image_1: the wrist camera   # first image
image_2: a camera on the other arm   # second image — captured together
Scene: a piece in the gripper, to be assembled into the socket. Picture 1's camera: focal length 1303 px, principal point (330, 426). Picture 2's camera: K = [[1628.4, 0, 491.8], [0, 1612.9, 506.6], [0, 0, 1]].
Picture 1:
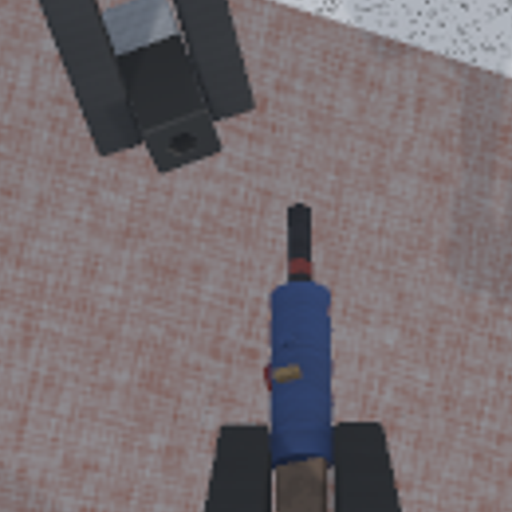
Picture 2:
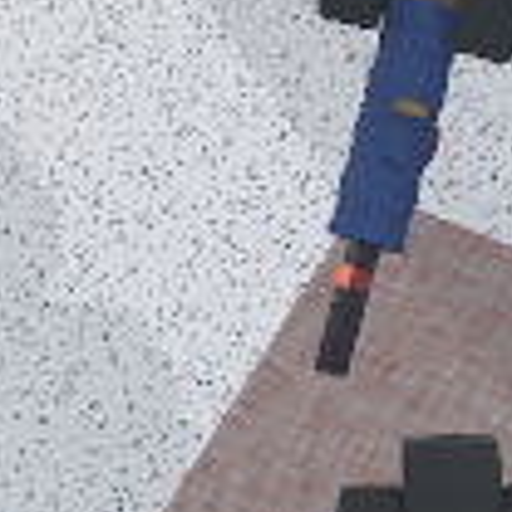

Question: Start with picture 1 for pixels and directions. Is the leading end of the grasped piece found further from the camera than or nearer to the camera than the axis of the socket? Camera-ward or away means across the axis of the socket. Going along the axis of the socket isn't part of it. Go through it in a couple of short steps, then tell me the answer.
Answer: Picture 1: tip at (299, 210), socket at (183, 144)
Picture 2: tip at (330, 374), socket at (449, 438)
Let g be the gap along the axis, d the offset away from picture 1's camera, and s the offset to the right in picture 1
s ≈ 12.1 mm
In picture 1 it looks 14.0 mm out along the axis: 0.72 g + 0.69 d - 0.03 s = 14.0
In picture 2 it looks 7.3 mm out along the axis: 1.0 g + 0.09 d = 7.3
Solving: g = 6.0 mm, d = 14.6 mm
Answer: Further
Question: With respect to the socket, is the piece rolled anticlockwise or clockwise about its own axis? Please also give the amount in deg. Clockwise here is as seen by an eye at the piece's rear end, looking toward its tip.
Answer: Can't tell exactly from this view: somewhere between 21° clockwise and 26° anticlockwise. I'd look again from closer, or from another side.
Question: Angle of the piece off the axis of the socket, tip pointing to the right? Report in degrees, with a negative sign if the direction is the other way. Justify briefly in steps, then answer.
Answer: Tip at (299, 210)
30 mm back along its center line: (301, 391)
If it were straight, that would be at (363, 373)
The difference has a component of 64.7 px to the left
At about 7.48 px/mm, that's 64.7 / 7.48 = 8.6 mm
Its rear end leans asin(8.6 / 30) = 17° that way, so its tip points to the right
Answer: 17
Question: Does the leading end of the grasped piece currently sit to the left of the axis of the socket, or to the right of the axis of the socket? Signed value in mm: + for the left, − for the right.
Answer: -12.1
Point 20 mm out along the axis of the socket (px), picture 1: (220, 251)
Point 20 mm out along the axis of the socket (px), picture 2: (444, 240)
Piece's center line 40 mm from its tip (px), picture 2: (425, 17)
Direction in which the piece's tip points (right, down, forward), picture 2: [-0.26, 0.96, 0.07]
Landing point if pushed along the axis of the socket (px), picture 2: (332, 430)
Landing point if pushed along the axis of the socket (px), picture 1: (287, 179)
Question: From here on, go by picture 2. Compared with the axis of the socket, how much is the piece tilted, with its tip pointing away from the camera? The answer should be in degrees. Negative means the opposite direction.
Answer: -2
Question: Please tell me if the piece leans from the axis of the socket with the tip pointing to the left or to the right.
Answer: Left
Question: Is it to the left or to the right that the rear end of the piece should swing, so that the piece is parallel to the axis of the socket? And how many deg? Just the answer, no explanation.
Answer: Left, 17°
